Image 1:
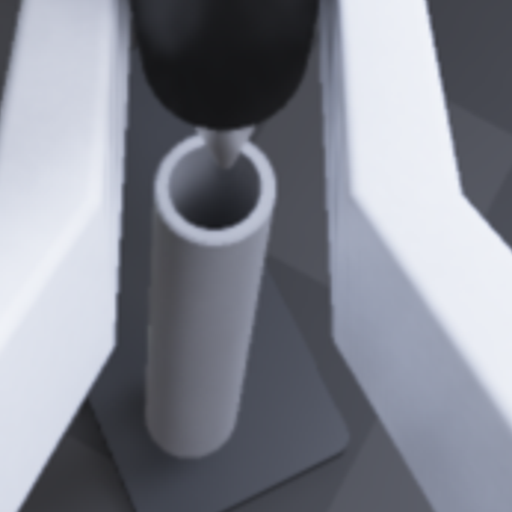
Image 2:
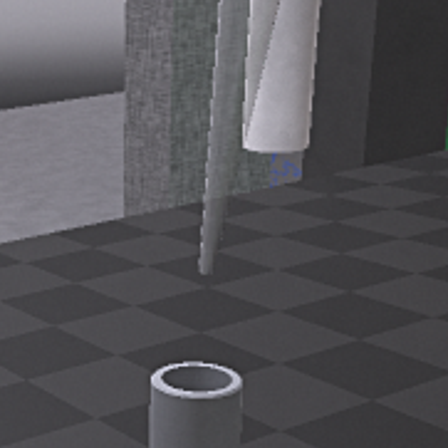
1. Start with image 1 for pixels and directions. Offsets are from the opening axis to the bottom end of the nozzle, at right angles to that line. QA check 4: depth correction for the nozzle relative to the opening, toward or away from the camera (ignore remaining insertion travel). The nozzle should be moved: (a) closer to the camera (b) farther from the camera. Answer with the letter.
b
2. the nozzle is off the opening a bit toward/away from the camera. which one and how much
toward, 4.1 mm
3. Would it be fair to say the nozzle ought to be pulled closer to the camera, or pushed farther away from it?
pushed
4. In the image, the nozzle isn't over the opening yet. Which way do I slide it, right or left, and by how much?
Left, 0.8 mm
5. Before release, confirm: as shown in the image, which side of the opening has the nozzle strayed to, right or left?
Right
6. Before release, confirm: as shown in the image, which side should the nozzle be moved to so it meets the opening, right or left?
Left
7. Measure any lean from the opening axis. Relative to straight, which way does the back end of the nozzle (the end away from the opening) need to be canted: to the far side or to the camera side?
Far side
